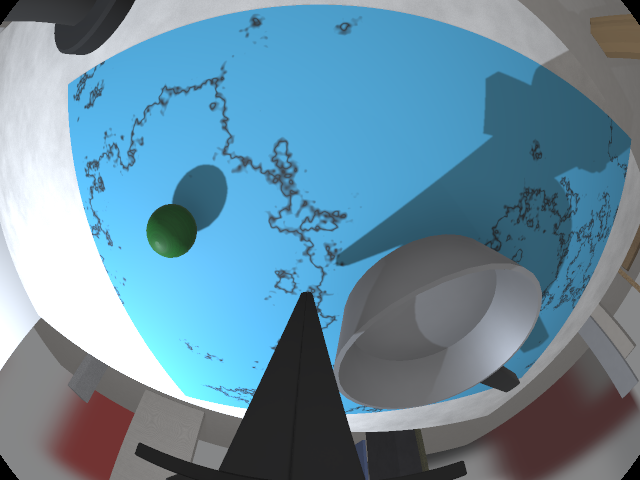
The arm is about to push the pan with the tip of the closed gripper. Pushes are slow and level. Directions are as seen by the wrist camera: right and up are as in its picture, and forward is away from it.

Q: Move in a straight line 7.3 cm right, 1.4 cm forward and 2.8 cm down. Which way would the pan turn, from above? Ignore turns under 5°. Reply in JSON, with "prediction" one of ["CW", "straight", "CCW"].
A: {"prediction": "straight"}
